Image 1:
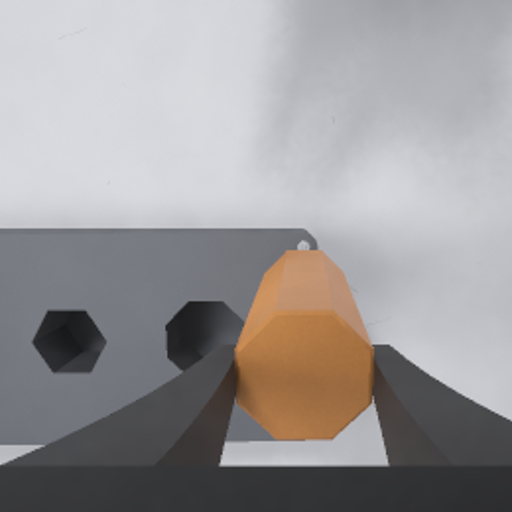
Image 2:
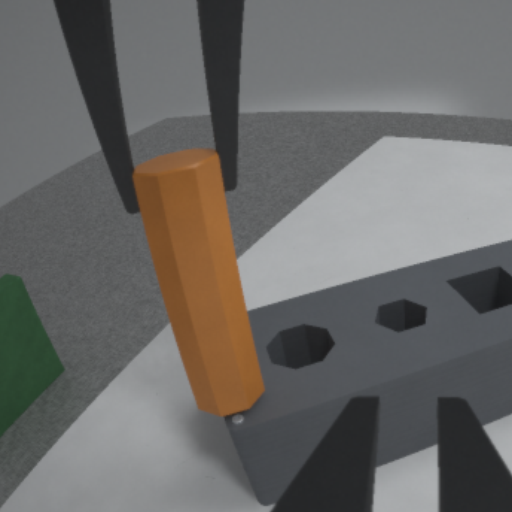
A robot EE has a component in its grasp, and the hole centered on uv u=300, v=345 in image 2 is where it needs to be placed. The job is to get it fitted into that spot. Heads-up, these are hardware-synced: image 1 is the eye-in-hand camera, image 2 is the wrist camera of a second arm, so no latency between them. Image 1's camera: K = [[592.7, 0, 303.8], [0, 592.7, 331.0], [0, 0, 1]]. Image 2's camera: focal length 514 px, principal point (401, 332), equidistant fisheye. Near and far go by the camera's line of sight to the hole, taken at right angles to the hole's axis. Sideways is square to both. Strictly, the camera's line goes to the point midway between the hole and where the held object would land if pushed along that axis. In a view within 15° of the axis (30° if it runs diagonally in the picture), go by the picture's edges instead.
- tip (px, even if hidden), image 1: (304, 288)
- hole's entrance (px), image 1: (207, 341)
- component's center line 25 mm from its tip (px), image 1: (304, 302)
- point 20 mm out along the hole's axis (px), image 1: (200, 353)
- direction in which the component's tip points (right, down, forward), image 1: [0.00, -0.26, 0.97]
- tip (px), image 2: (229, 392)
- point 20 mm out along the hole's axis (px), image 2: (293, 311)
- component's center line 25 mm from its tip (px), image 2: (216, 346)
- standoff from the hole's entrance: 2.8 mm
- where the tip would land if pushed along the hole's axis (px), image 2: (231, 397)
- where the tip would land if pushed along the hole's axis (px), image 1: (304, 287)

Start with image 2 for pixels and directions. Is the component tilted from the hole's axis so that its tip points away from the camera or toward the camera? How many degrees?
toward, 3°

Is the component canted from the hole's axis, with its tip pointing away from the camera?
no

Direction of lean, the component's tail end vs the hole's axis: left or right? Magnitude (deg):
right, 2°

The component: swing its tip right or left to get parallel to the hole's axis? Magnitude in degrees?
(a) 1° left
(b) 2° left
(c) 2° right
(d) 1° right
c

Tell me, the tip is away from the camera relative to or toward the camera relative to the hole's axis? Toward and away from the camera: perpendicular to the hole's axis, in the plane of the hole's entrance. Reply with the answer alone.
toward

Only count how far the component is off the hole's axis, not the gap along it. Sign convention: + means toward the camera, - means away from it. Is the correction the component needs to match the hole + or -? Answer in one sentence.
The correction is -.
